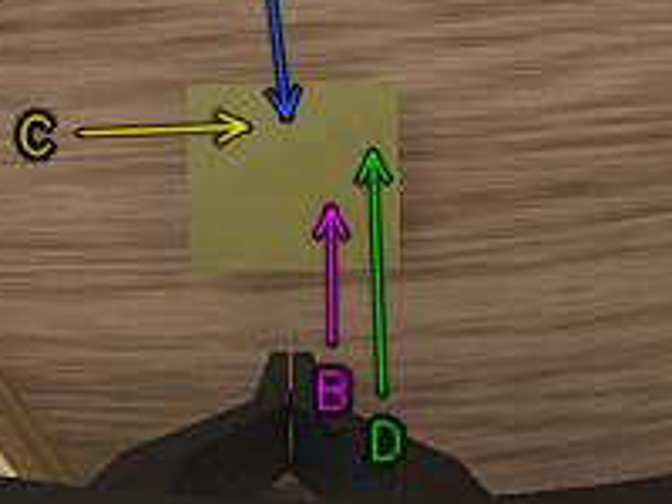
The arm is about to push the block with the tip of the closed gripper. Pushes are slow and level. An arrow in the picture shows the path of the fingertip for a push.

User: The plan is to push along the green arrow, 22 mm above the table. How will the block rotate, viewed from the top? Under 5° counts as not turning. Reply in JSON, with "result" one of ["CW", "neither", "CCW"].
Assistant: {"result": "CCW"}
